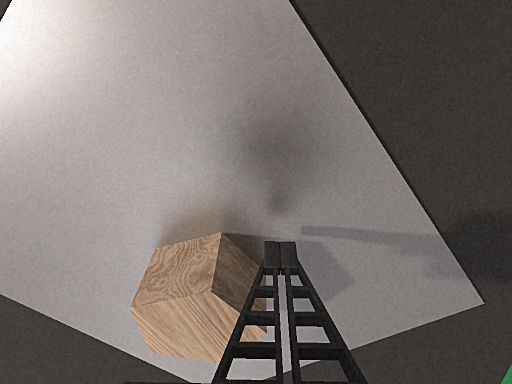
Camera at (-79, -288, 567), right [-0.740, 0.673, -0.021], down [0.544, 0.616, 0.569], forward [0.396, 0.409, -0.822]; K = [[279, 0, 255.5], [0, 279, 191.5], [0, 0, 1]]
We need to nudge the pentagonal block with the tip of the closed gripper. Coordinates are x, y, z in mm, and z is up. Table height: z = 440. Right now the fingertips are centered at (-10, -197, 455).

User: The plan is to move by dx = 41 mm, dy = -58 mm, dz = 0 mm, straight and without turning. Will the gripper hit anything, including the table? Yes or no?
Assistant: No
